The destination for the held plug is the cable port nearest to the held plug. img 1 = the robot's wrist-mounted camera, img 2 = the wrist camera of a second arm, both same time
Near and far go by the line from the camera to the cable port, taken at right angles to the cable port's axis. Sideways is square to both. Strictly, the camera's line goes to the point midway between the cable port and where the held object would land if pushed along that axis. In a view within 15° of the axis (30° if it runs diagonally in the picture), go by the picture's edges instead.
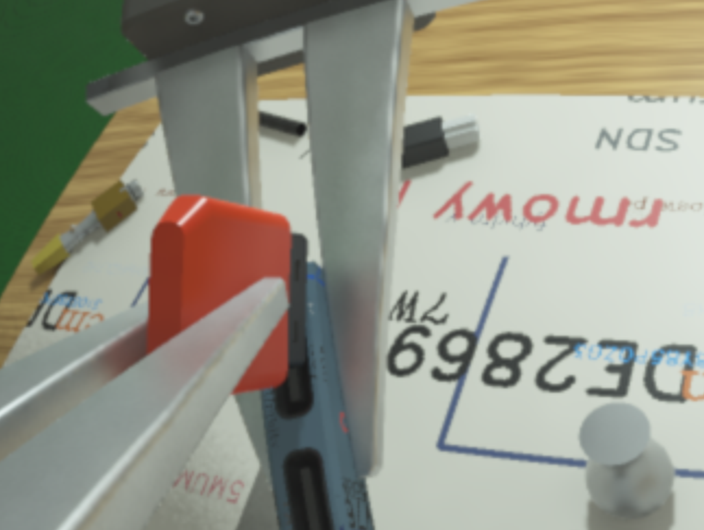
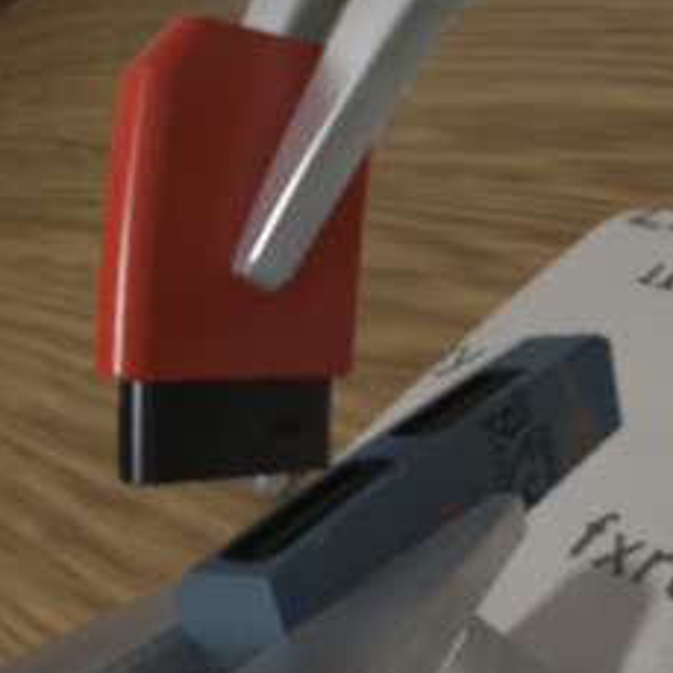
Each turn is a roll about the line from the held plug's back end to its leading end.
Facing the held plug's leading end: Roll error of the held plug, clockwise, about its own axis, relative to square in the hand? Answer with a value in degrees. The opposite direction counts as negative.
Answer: -2
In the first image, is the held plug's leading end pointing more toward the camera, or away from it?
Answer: Away
